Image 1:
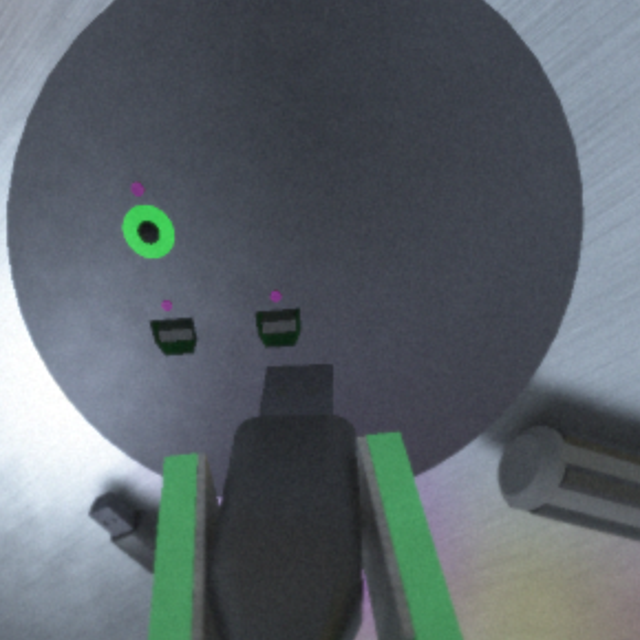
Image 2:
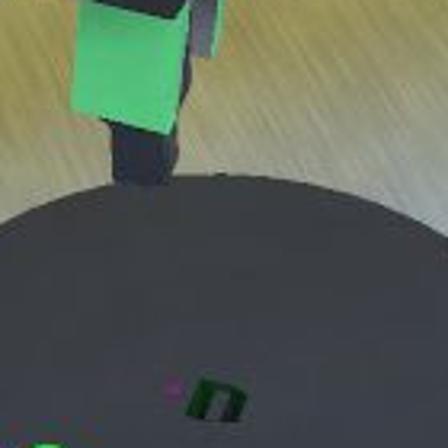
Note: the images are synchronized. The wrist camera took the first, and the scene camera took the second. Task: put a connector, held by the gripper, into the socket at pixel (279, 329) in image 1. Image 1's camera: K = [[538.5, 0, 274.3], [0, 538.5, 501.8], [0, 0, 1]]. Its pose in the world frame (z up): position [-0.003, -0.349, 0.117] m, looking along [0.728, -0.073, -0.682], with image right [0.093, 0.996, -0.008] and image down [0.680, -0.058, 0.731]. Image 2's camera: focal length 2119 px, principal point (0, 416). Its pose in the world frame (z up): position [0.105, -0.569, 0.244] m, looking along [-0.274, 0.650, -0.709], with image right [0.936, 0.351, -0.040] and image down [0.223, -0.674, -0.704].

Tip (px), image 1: (301, 389)
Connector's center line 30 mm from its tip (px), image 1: (286, 585)
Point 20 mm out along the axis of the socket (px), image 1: (278, 390)
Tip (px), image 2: (147, 168)
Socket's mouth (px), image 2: (217, 402)
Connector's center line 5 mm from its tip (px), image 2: (146, 140)
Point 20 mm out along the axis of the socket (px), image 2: (222, 301)
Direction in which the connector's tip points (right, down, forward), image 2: [0.08, 0.66, 0.74]
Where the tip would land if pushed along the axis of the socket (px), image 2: (144, 366)
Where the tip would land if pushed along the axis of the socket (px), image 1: (295, 261)

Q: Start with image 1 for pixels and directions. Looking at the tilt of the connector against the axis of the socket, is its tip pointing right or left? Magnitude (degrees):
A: Right, 3.9°

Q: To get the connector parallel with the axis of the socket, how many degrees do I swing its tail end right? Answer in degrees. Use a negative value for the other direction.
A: 3.9

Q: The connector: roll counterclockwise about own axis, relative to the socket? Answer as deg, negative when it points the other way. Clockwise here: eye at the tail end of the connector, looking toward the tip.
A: 0.0

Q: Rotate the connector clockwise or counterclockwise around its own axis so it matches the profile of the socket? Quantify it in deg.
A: 0.0°

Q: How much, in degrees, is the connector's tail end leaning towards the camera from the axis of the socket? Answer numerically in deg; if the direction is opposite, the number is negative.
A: 1.1

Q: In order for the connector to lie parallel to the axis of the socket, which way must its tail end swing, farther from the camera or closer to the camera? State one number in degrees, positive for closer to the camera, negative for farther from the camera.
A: -1.1

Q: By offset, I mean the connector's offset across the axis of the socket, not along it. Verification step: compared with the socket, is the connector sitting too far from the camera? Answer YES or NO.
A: NO

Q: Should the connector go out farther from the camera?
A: Yes

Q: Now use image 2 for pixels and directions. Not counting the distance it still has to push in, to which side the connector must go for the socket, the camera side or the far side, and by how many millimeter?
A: To the camera side, 7.3 mm.

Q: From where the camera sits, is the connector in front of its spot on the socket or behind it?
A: behind
